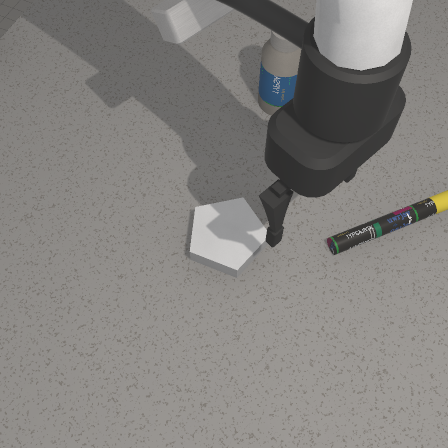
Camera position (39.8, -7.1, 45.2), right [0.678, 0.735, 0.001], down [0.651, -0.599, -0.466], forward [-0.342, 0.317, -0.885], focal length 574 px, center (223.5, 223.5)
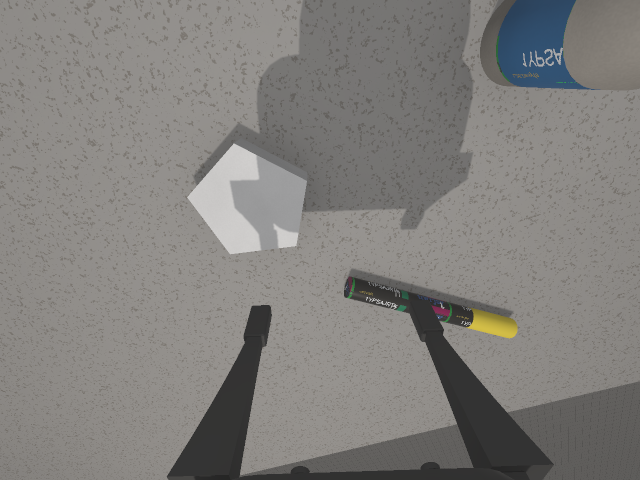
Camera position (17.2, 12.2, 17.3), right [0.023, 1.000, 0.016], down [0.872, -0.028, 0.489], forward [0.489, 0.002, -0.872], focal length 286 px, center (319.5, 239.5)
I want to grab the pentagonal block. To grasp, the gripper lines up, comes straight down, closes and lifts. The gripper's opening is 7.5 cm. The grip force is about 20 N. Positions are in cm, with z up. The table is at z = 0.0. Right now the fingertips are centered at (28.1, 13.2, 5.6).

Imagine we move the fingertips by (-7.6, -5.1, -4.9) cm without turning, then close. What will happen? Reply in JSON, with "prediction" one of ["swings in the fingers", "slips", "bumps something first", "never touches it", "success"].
{"prediction": "slips"}

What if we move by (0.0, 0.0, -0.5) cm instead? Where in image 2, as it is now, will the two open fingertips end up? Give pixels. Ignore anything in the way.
(272, 303) and (406, 299)

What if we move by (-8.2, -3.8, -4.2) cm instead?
(194, 142) and (335, 137)

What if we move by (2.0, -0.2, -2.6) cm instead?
(276, 306) and (390, 302)

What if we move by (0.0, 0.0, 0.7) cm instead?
(269, 319) and (412, 314)

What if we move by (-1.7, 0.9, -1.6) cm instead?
(287, 267) and (420, 262)

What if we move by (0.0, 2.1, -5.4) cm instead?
(310, 256) and (416, 252)

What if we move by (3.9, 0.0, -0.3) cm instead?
(278, 354) and (399, 350)
